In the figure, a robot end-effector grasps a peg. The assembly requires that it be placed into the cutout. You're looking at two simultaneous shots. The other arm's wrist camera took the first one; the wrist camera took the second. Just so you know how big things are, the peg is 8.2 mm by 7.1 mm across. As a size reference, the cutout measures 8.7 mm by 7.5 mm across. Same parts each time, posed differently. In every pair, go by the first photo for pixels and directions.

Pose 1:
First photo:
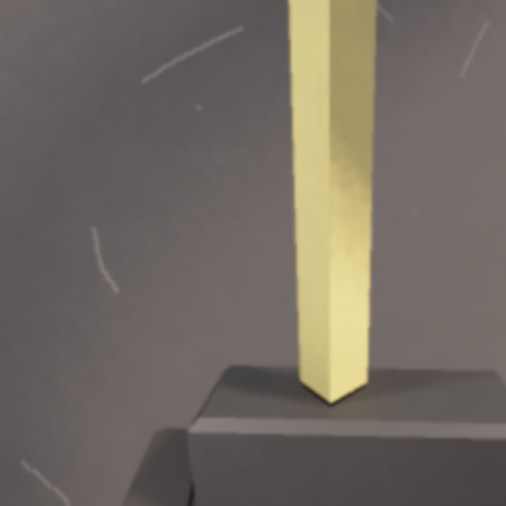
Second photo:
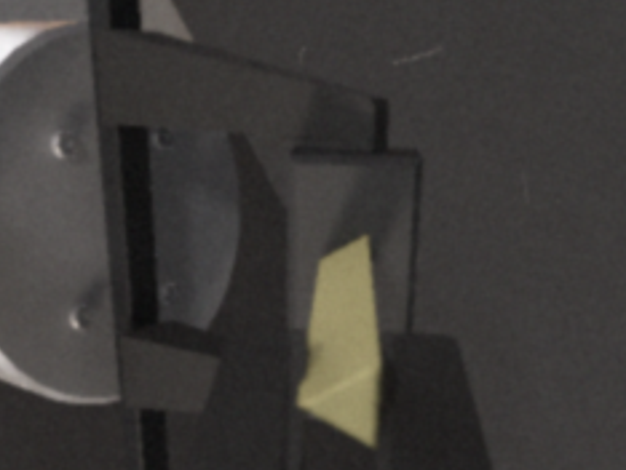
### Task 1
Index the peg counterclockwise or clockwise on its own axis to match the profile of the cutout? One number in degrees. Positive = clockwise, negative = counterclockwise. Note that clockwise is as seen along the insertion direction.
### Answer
0
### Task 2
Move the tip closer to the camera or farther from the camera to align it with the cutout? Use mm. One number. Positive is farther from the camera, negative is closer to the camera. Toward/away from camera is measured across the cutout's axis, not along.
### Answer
0.0
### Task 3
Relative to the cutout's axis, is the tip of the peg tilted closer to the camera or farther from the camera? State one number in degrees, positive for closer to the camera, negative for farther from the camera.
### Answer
0
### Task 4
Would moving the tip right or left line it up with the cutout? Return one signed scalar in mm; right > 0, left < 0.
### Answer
0.0
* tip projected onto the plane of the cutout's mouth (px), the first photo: (332, 391)

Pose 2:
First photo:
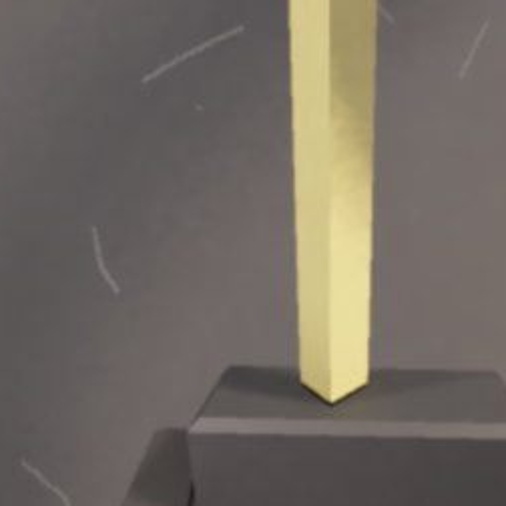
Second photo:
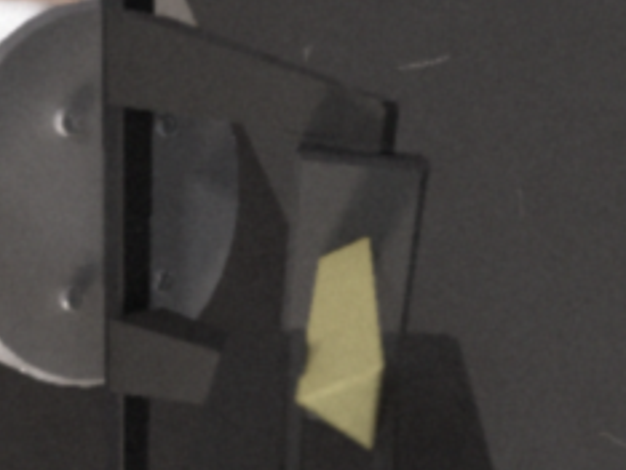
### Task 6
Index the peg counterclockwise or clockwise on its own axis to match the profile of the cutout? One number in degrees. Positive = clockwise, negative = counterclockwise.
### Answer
0
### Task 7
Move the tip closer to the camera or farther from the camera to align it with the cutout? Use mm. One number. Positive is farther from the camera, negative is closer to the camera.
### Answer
0.0
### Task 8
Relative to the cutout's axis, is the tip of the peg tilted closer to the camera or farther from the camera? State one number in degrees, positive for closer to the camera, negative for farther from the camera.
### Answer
0
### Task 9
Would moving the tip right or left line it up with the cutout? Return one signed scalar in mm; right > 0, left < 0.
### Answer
0.0
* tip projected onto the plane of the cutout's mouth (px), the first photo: (332, 391)

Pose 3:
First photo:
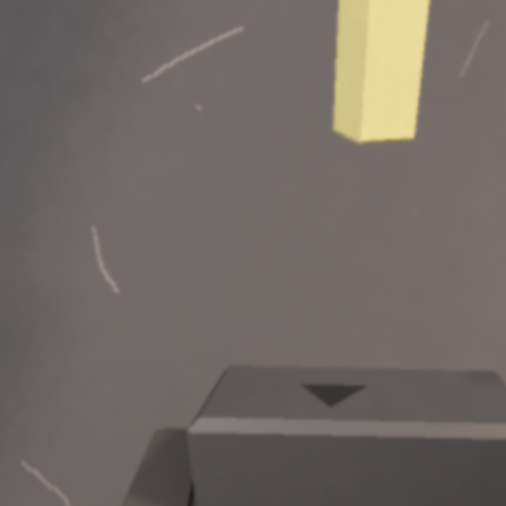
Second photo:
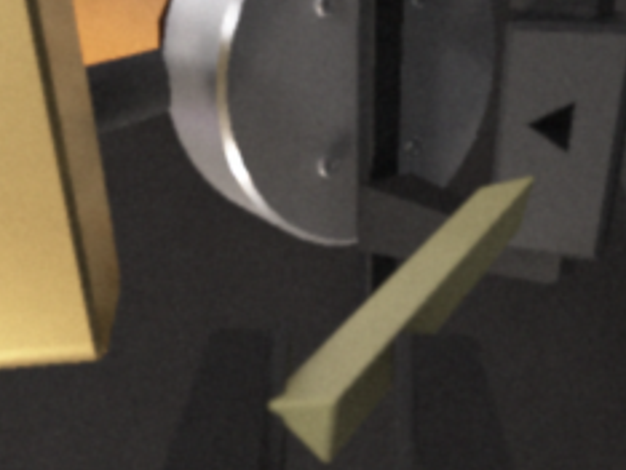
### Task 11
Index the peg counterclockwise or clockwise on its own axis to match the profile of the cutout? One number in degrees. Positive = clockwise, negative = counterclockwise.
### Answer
-10
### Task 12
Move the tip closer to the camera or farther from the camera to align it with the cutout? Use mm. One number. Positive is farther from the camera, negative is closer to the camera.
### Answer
1.5
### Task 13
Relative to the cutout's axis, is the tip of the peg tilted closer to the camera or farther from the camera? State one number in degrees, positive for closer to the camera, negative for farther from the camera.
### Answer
-6
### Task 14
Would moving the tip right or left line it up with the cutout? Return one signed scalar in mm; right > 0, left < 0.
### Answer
-3.7
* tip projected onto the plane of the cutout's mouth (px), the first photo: (363, 396)

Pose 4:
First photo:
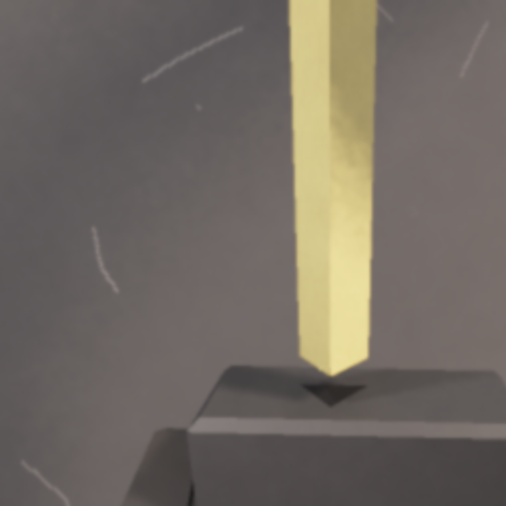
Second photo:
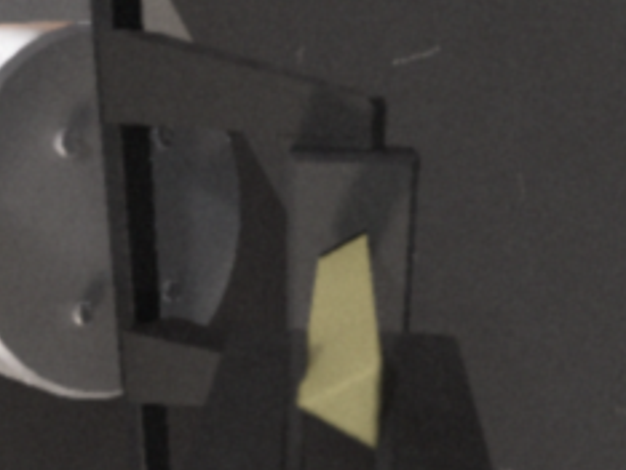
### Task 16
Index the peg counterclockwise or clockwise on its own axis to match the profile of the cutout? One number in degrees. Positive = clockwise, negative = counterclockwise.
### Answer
0
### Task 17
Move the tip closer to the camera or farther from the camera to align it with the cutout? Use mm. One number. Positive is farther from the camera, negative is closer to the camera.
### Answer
0.0
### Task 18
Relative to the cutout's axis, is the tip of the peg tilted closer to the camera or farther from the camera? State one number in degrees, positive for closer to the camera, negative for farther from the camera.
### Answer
0
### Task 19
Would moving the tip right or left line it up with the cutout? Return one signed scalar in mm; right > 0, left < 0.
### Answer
0.0
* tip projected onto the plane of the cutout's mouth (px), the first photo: (332, 391)
